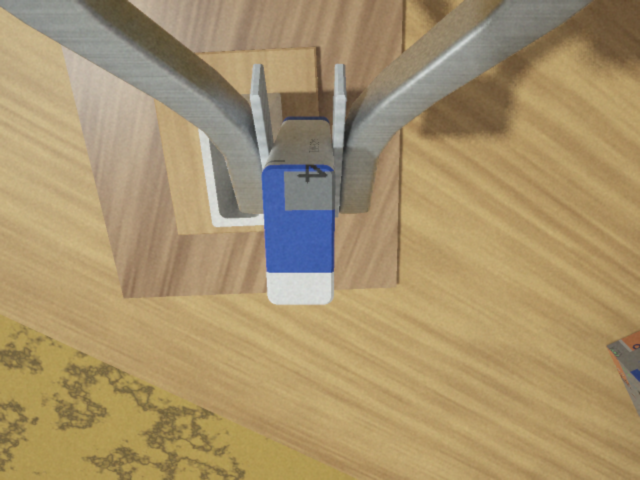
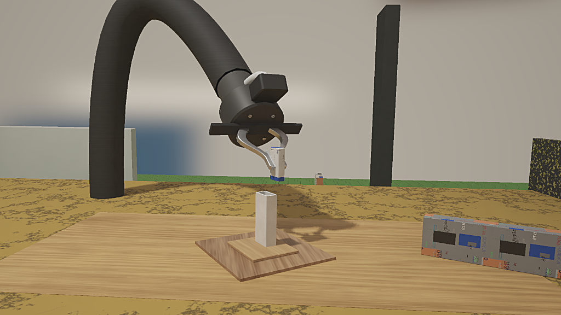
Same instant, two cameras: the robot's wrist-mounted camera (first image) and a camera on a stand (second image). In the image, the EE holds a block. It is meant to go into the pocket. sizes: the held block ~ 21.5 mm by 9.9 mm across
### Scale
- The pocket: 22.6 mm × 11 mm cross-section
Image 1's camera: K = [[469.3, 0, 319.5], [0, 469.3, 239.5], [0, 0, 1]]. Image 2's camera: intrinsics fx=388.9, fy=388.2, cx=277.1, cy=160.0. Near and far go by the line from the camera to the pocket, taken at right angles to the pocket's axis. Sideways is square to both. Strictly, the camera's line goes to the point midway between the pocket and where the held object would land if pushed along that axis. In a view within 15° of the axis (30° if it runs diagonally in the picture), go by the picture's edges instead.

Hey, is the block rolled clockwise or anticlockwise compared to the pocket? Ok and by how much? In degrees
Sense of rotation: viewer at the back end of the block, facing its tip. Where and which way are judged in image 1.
2.6° clockwise

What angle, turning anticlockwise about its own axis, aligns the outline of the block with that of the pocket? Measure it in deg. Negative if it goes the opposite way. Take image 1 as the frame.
2.6

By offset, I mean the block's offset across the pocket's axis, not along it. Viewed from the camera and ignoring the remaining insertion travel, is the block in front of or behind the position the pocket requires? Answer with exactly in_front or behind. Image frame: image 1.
in_front

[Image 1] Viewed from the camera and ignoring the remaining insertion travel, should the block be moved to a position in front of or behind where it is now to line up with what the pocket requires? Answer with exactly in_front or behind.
behind

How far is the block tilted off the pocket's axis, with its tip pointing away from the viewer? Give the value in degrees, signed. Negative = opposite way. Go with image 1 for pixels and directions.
0.0
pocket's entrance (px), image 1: (235, 176)
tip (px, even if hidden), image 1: (306, 165)
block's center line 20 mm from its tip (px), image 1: (304, 194)
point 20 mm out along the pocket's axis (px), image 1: (220, 202)
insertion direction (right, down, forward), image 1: [0.00, -0.40, 0.92]
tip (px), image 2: (277, 180)
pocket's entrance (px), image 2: (266, 193)
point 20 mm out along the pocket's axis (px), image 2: (266, 177)
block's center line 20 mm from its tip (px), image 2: (277, 164)
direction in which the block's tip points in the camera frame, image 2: [-0.02, 0.99, 0.12]
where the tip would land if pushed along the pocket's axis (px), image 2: (276, 191)
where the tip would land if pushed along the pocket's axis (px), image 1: (308, 151)

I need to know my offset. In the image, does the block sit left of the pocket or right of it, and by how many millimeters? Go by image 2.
Right of it, 13.3 mm

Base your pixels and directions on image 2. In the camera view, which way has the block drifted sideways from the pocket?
To the right
